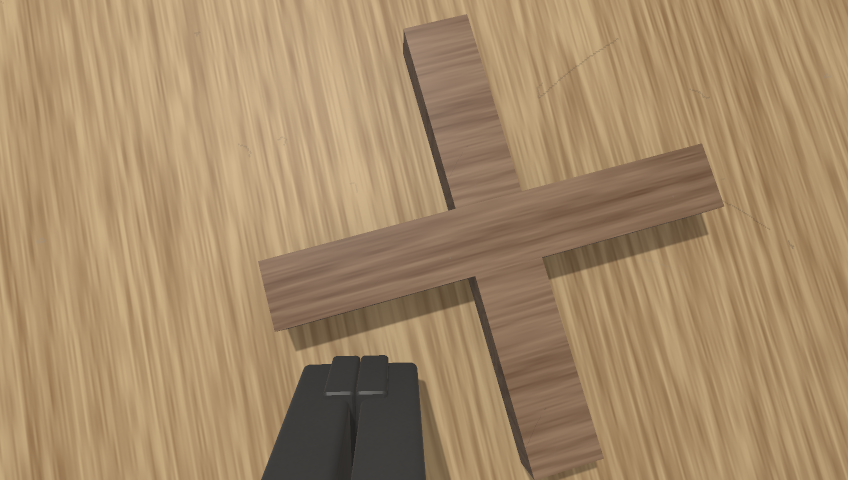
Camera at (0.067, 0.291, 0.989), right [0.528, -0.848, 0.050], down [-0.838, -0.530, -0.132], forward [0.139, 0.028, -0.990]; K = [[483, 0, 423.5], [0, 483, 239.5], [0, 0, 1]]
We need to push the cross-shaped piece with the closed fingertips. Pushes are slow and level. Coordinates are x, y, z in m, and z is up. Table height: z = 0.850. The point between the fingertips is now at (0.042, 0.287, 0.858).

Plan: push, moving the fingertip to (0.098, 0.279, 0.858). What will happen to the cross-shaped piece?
It slides along with almost no turn.
